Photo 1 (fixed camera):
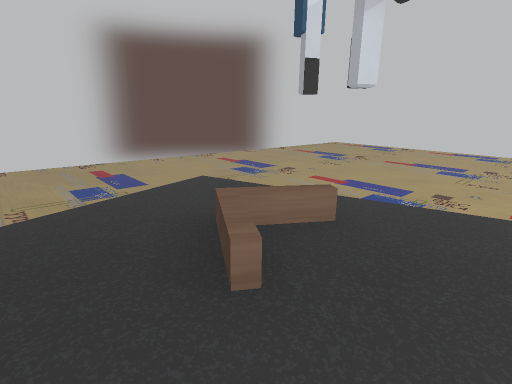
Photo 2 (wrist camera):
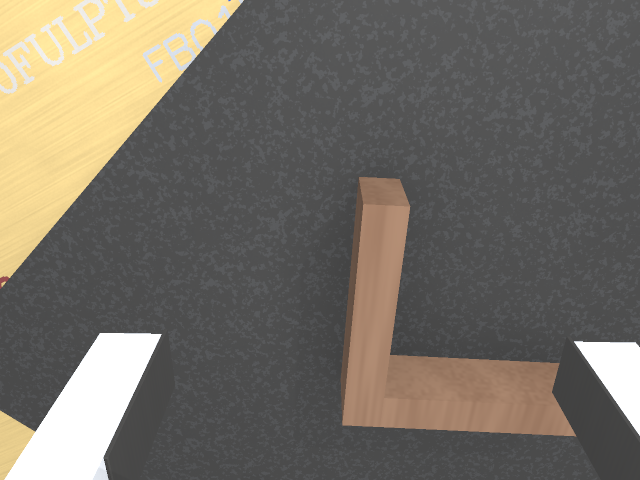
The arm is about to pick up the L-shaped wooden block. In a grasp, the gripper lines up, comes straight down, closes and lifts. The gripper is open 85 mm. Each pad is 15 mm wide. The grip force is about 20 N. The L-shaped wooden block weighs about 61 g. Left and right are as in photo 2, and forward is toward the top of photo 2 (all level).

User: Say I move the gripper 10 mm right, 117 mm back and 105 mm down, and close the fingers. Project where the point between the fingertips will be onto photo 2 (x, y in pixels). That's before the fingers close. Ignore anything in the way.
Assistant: (362, 412)

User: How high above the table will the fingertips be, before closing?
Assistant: 7 mm

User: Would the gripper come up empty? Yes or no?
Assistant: Yes

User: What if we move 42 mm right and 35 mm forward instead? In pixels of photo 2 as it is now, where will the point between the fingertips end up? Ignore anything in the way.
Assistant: (591, 216)

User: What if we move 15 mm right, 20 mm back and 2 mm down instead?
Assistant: (425, 420)
